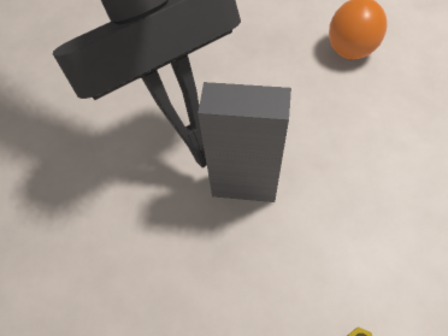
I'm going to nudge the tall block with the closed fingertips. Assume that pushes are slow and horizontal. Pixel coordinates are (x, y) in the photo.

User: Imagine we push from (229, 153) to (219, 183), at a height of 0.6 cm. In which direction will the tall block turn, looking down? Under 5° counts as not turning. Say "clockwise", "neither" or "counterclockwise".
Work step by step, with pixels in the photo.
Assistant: In the photo, it goes mostly down.
The center of mass is at (244, 151). Projected to the push's height, it's at (244, 184).
The push's line passes left of the center of mass.
Pushing down, left of the center of mass, turns it counterclockwise.
Answer: counterclockwise
